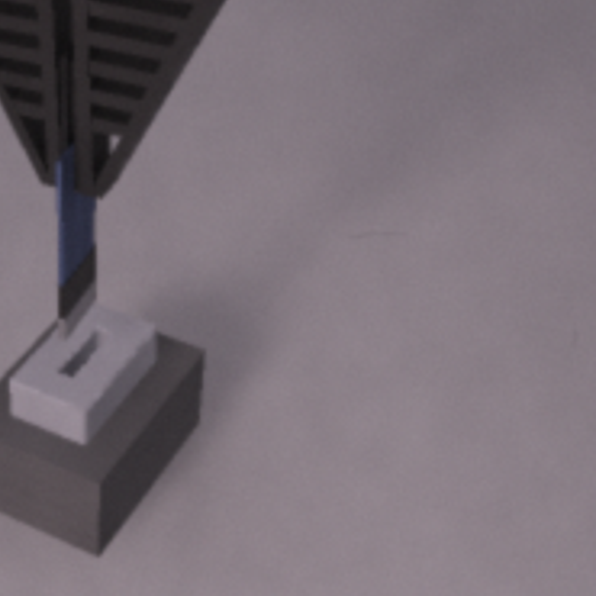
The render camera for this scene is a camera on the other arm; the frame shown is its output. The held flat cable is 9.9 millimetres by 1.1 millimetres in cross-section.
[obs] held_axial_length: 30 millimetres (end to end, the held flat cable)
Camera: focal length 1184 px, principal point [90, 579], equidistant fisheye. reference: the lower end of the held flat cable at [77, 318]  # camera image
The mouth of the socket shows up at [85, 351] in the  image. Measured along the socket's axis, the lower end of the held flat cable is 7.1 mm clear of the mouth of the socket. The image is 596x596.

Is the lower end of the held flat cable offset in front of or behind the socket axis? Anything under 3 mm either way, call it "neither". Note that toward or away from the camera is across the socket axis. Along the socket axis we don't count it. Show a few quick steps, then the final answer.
Tip at [77, 318], socket at [85, 351]
Gap along the axis ≈ 7.1 mm
Pushed straight in, it lands at [78, 356]
Its miss has a component of 5.1 px toward the viewer
Scale that way ≈ 4.57 px/mm
Offset = 5.1 / 4.57 = 1.1 mm
Answer: neither
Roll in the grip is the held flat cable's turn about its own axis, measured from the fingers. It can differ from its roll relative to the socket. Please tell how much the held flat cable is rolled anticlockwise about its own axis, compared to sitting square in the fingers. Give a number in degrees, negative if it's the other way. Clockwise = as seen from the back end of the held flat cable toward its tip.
0
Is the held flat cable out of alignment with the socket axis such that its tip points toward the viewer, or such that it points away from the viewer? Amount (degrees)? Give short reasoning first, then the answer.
If it were straight, the held flat cable would be seen about 50° from end-on
It's seen about 48° from end-on
Its back end leans 50 - 48 = 2° toward the viewer, so its tip points away from the viewer
Answer: 2° away
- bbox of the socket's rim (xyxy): [58, 327, 111, 376]
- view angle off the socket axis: 49°
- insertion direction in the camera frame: [0.00, 0.61, 0.79]
